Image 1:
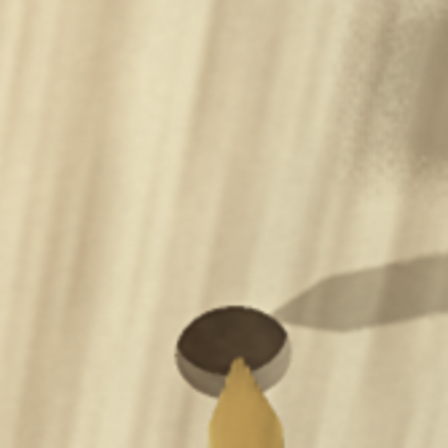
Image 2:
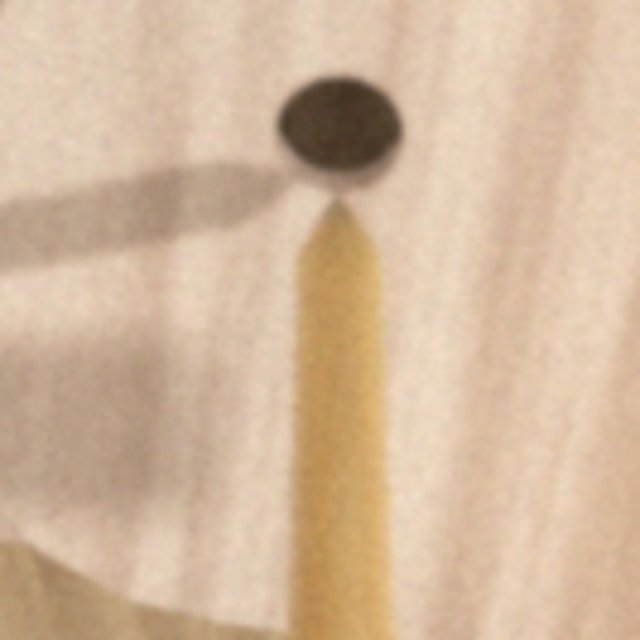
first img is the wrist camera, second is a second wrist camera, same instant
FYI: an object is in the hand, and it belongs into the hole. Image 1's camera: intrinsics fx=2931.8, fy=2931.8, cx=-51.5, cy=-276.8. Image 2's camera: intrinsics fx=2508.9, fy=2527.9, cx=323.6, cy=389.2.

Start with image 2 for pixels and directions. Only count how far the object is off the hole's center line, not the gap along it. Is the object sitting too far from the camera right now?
Yes

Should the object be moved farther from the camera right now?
No

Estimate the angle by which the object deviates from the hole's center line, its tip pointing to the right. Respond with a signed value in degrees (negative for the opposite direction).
-1
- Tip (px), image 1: (238, 362)
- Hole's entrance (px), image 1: (233, 353)
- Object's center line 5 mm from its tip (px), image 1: (244, 424)
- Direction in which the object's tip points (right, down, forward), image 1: [0.03, -0.43, 0.90]
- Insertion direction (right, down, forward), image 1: [0.01, -0.43, 0.90]
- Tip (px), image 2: (338, 202)
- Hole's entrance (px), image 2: (339, 134)
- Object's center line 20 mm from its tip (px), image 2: (339, 445)
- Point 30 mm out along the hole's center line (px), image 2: (326, 502)
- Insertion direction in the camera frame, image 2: [0.02, -0.53, 0.85]
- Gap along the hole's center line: 3.1 mm
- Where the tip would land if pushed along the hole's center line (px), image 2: (339, 170)
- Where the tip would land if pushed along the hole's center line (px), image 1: (234, 324)
